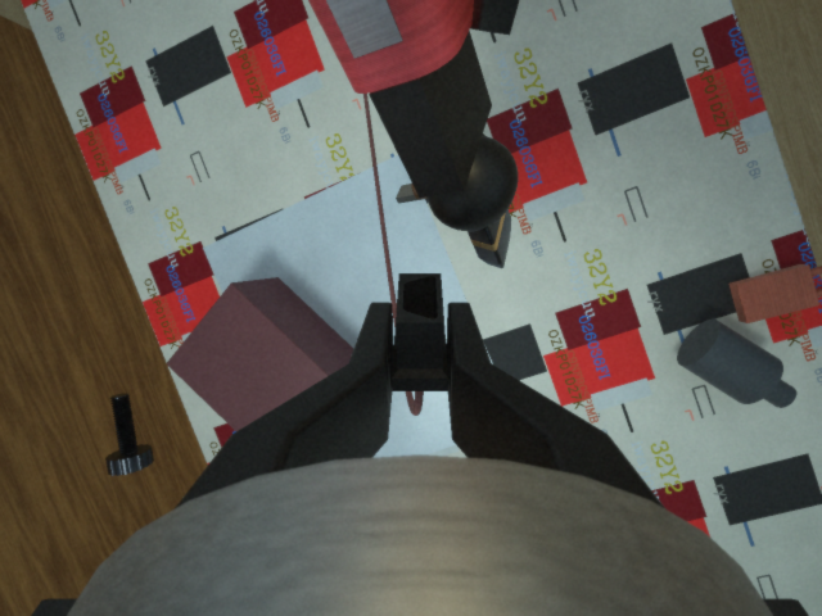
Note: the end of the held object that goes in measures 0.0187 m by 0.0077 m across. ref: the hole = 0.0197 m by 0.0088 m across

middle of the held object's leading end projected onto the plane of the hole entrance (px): (496, 261)
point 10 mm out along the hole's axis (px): (420, 263)
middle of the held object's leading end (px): (497, 252)

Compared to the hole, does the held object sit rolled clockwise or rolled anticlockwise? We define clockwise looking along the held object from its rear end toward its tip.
clockwise

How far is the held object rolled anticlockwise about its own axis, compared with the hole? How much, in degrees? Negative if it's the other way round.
-18.7
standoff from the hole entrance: 3 mm
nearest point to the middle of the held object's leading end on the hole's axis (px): (420, 286)

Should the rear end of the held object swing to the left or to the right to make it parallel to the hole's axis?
right

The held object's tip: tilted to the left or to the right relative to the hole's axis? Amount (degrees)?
right, 21.4 degrees
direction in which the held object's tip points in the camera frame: [0.39, 0.63, 0.67]
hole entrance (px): (420, 296)
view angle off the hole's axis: 55.4 degrees

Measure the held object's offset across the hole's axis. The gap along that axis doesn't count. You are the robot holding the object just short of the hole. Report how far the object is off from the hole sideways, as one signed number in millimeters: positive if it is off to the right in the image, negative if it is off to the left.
+21 mm

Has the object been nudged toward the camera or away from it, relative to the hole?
Away from it

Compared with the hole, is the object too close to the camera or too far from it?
Too far

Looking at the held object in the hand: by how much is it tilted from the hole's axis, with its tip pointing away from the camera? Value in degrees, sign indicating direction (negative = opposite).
13.5

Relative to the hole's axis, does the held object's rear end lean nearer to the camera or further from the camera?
nearer
